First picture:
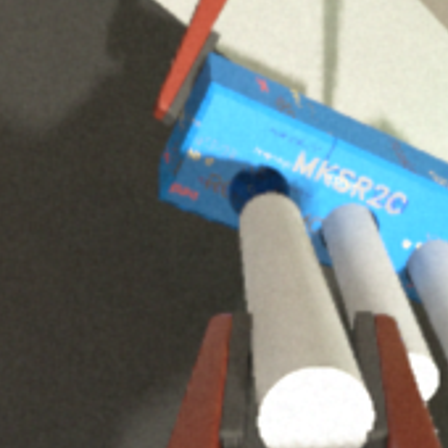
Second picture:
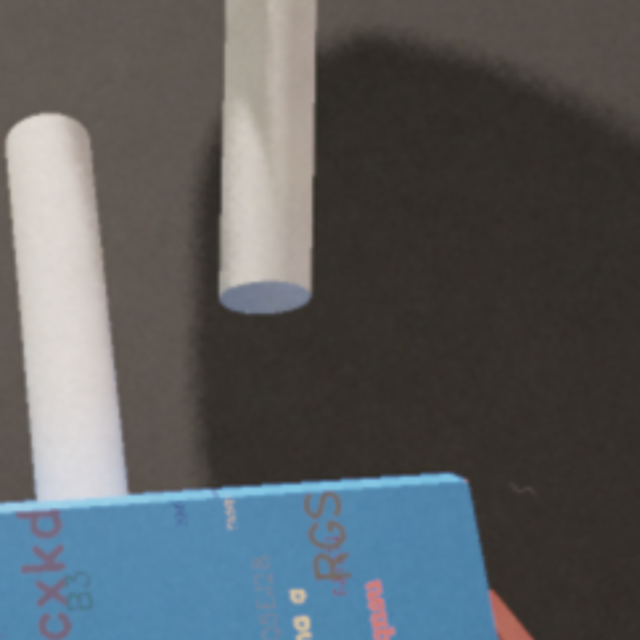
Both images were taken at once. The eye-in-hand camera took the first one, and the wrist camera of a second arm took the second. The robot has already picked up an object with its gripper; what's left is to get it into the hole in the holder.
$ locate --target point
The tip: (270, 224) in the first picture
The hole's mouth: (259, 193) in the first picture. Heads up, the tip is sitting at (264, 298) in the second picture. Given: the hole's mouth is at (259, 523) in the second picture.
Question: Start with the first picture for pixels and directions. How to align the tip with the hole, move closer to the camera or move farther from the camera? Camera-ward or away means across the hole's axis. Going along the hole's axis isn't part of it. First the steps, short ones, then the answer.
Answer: The first picture: tip at (270, 224), hole at (259, 193)
The second picture: tip at (264, 298), hole at (259, 523)
Let g be the gap along the axis, d the offset away from the first picture's camera, and s the offset to the right in the first picture
s ≈ 1.1 mm
In the first picture it looks 6.1 mm out along the axis: 0.42 g + 0.91 d - 0.01 s = 6.1
In the second picture it looks 29.3 mm out along the axis: 0.97 g - 0.15 d + 0.19 s = 29.3
Solving: g = 29.0 mm, d = -6.7 mm
=> farther

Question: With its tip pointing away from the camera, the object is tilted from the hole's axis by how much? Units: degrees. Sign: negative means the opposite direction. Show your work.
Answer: Tip at (270, 224)
50 mm back along its center line: (293, 321)
If it were straight, that would be at (302, 386)
The difference has a component of 60.3 px closer to the camera
At about 5.99 px/mm, that's 60.3 / 5.99 = 10.1 mm
Its rear end leans asin(10.1 / 50) = 12° that way, so its tip points farther from the camera
=> 12
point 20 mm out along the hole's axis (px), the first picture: (266, 235)
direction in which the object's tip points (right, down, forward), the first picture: [-0.08, -0.36, 0.93]
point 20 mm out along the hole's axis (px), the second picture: (240, 382)
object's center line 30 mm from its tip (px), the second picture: (269, 76)
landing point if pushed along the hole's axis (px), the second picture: (295, 508)
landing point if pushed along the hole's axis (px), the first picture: (258, 164)

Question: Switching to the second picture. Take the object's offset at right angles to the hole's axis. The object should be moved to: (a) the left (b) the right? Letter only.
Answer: a

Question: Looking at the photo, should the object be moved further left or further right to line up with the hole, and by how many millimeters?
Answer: Further left, 4.7 mm
